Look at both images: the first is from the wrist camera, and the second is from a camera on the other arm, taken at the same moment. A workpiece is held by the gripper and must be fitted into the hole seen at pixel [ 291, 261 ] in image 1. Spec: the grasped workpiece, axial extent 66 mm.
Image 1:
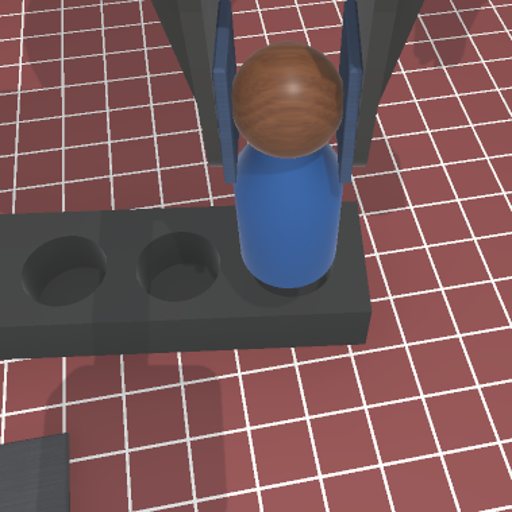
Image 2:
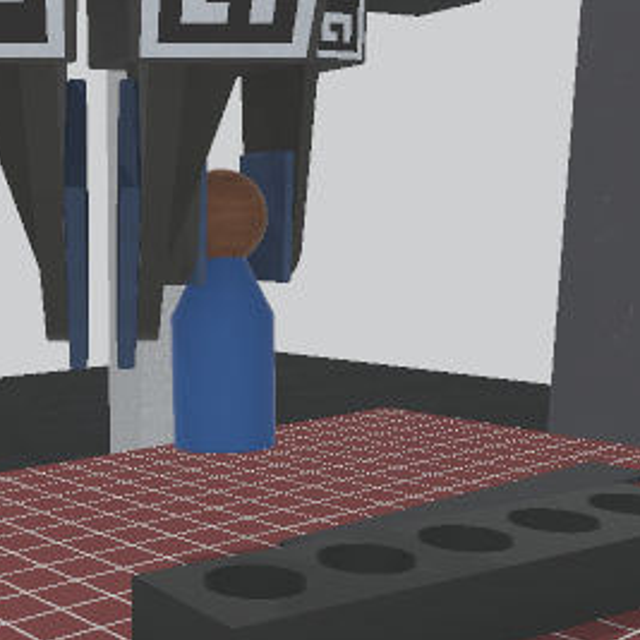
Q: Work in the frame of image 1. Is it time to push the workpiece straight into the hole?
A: No. Swing the workpiece's upper end 4° away from the viewer, pivoting on its lower end. Shift the workpiece 0.8 mm to the right and 15.7 mm away from the viewer. Then guide it straight in.
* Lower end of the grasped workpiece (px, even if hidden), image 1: (288, 247)
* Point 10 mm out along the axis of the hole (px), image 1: (291, 242)
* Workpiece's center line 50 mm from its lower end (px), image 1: (287, 119)
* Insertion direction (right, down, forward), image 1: [0.00, 0.58, 0.82]
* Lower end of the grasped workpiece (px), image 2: (224, 446)
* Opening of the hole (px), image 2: (255, 581)
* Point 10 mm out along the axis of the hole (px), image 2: (255, 541)
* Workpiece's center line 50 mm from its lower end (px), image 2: (220, 240)
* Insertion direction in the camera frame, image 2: [0.01, 0.98, 0.22]
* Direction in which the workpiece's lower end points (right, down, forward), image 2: [0.04, 0.99, 0.16]
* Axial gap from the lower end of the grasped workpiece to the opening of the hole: 30.2 mm
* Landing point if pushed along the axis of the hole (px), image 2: (223, 562)
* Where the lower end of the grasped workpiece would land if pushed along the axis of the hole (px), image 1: (288, 304)
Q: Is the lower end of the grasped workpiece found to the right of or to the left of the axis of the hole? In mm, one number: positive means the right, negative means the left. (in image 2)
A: -7.9
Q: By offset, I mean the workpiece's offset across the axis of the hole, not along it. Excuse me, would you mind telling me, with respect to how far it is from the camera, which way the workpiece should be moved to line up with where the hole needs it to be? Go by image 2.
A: Nearer the camera
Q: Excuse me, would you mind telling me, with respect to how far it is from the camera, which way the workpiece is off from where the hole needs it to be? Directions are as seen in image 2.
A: Too far from the camera
